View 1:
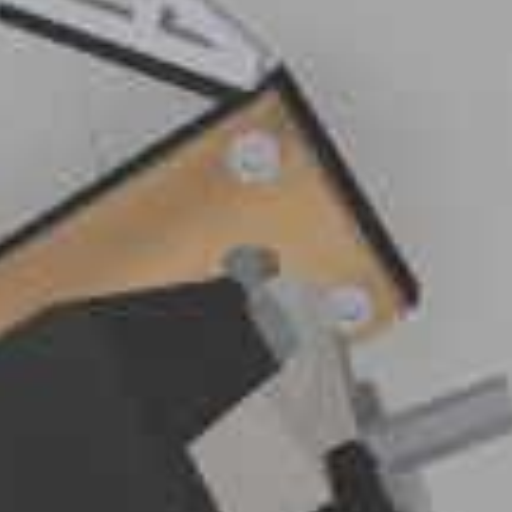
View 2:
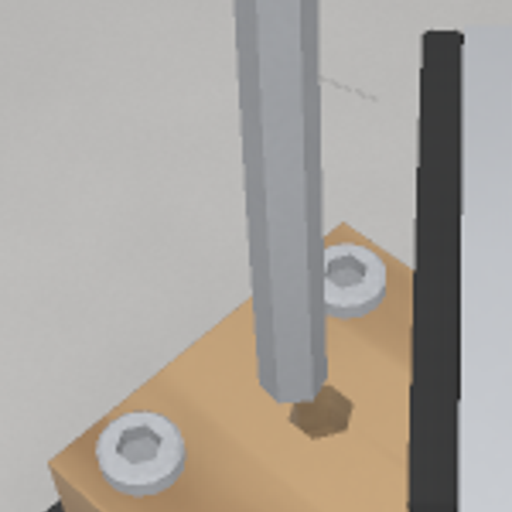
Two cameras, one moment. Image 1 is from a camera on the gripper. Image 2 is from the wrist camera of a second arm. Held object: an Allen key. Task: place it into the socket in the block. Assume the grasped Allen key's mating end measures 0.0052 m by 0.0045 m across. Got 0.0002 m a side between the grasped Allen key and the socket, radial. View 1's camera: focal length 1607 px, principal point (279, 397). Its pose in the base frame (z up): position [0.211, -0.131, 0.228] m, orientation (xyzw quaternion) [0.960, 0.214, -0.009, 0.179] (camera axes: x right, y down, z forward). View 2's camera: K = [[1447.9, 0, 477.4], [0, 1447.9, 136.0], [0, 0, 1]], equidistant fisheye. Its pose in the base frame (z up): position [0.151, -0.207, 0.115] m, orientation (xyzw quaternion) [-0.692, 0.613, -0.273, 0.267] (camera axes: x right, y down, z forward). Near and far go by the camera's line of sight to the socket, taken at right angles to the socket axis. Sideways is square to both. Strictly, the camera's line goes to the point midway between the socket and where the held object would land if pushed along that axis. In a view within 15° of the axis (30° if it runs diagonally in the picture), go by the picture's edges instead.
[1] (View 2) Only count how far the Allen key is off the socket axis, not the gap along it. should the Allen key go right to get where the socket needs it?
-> yes
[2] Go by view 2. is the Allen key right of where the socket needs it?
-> no
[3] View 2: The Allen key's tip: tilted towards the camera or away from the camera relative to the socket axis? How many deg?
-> 8.5 deg towards
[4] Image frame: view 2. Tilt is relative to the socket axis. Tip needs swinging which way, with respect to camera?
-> Away from the camera.
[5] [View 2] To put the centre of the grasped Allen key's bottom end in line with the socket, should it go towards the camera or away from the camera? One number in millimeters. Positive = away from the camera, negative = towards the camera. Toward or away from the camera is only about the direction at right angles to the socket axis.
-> +2.3
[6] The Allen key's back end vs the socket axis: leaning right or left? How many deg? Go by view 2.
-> 0.9 deg right
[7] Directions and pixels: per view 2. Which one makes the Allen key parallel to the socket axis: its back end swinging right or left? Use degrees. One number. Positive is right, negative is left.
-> -0.9
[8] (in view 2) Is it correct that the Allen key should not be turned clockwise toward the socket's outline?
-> Yes
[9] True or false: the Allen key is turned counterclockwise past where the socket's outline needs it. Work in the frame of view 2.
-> False
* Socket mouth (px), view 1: (261, 264)
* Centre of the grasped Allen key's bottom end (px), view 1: (240, 261)
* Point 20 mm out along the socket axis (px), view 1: (244, 307)
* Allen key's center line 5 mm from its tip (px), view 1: (241, 273)
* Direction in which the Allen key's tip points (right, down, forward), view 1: [-0.05, -0.38, 0.92]
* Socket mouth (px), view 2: (321, 411)
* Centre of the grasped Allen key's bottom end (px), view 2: (293, 383)
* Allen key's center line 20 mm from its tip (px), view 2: (282, 174)
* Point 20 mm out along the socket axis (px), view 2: (312, 251)
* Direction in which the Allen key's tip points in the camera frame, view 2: [-0.05, 0.80, 0.60]
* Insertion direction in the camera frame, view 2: [-0.05, 0.70, 0.71]
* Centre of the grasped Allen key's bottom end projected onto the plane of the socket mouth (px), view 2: (298, 437)
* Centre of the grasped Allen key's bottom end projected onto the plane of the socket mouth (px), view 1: (247, 246)
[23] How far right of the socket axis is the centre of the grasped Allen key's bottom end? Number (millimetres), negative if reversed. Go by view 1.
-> -2.7
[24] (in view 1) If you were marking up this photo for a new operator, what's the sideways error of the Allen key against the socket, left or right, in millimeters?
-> Left, 2.7 mm
